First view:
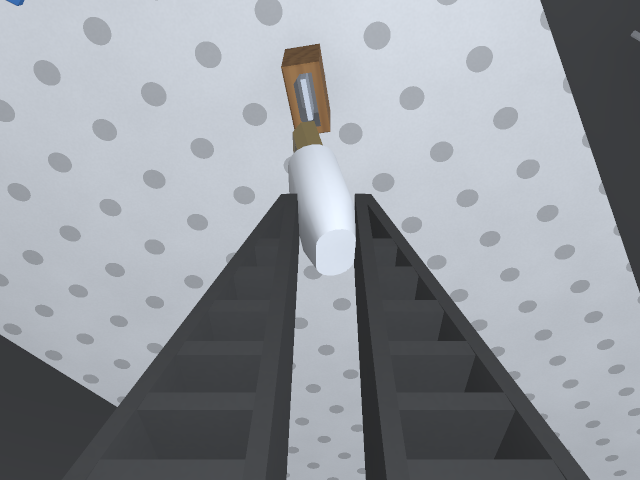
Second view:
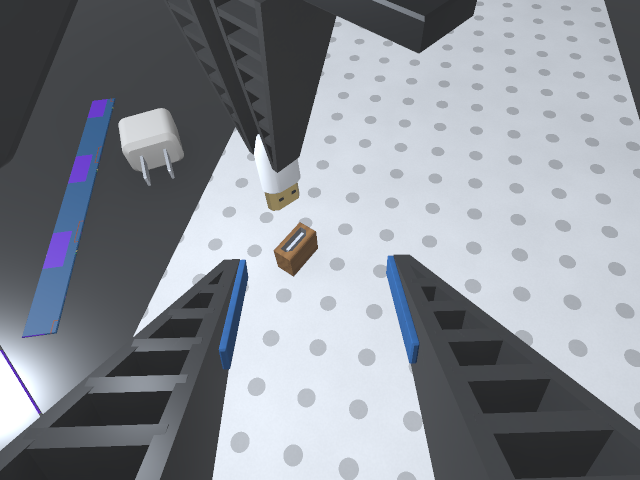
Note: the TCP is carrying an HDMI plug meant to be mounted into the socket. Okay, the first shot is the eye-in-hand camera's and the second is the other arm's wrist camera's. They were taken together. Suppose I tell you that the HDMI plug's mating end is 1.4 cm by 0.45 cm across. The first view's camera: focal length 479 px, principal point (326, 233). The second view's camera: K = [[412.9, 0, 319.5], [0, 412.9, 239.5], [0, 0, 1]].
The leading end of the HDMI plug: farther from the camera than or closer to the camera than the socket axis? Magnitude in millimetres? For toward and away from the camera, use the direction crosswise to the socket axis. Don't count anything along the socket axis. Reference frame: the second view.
closer, 0.2 mm
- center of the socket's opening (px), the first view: (306, 101)

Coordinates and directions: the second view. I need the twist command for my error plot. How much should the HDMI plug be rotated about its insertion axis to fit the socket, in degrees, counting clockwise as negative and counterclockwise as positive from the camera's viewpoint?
9°

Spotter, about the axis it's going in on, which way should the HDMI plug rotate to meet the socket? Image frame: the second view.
Counterclockwise
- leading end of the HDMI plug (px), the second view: (285, 202)
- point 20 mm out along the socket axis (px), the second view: (289, 213)

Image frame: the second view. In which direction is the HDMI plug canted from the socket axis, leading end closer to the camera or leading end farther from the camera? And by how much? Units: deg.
closer, 15°
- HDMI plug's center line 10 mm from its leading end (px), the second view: (281, 181)
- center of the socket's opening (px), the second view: (295, 240)
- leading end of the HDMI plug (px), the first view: (303, 150)
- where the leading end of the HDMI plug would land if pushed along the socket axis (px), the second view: (293, 240)
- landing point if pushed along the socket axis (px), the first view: (307, 99)
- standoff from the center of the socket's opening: 27.3 mm

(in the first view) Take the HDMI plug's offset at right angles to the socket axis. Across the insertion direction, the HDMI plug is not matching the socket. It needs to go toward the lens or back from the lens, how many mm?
Back from the lens, 0.7 mm.

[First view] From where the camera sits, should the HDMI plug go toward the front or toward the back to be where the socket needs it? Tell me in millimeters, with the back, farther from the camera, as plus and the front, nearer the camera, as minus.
+0.7 mm
